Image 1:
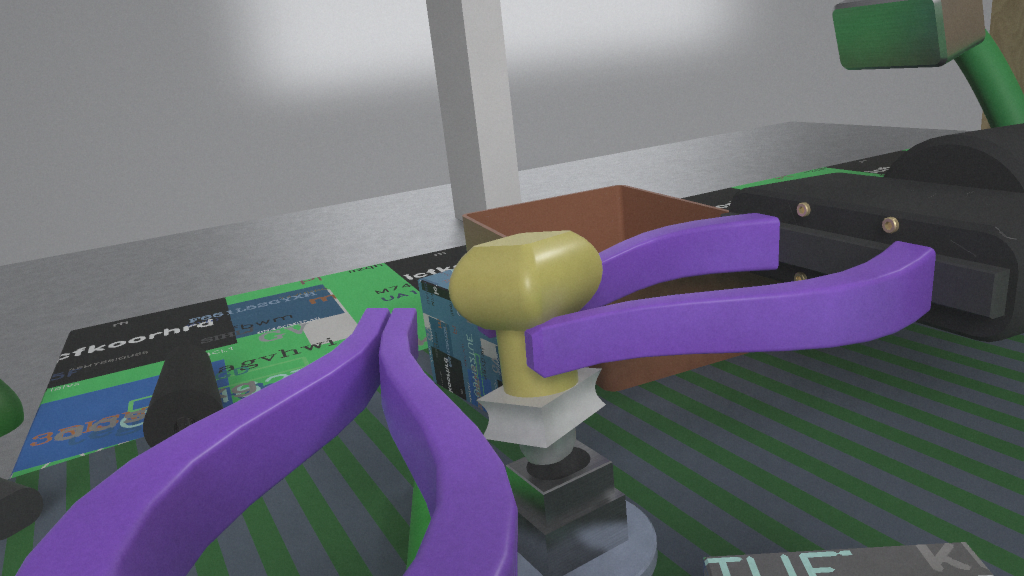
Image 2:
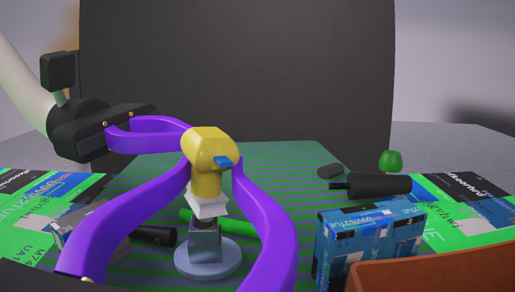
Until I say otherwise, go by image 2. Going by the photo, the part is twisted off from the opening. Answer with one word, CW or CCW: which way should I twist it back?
CW

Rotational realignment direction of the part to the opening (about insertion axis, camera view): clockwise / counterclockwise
clockwise

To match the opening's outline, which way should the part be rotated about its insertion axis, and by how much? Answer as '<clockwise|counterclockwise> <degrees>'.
clockwise 23

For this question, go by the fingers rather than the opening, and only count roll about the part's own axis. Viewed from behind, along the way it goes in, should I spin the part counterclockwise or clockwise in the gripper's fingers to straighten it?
clockwise

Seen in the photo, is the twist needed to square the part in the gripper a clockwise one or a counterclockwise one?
It's a clockwise twist.

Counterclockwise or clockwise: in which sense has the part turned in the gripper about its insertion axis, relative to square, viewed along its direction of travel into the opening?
Counterclockwise

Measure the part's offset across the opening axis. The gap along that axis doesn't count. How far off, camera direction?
2.0 mm too far from the camera.

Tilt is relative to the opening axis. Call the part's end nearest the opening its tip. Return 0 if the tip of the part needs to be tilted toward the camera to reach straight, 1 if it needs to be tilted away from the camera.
0

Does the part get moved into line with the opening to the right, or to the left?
left

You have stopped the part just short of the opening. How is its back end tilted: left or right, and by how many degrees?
Right, 7°
